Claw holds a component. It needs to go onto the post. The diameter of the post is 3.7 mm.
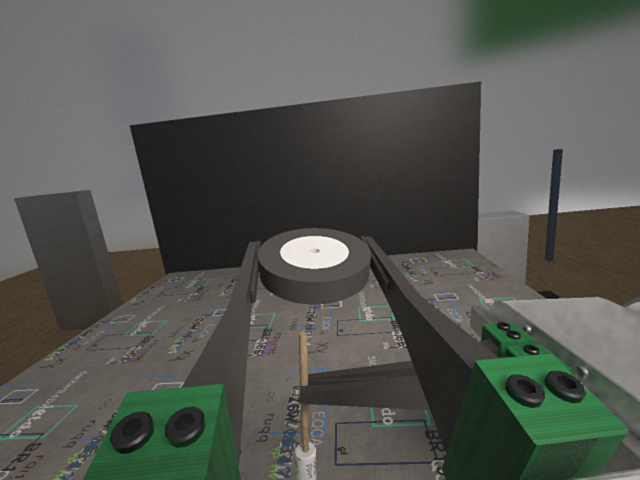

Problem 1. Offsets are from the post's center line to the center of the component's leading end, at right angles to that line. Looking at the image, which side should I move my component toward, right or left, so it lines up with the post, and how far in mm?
Left, 6 mm
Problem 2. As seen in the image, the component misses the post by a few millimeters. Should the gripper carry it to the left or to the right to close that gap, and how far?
To the left, 6 mm
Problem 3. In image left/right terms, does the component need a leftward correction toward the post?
Yes
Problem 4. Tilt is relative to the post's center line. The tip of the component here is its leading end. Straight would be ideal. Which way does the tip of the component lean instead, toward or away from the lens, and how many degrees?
Away from the lens, 13°
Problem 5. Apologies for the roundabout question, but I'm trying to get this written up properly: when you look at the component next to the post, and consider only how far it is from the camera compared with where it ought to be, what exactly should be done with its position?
Move it closer to the camera
